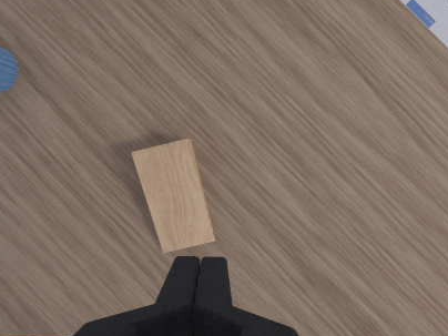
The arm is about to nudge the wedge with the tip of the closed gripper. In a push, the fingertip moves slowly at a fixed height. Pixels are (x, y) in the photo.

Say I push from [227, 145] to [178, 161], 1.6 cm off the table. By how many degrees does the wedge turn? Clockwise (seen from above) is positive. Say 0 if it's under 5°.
-19
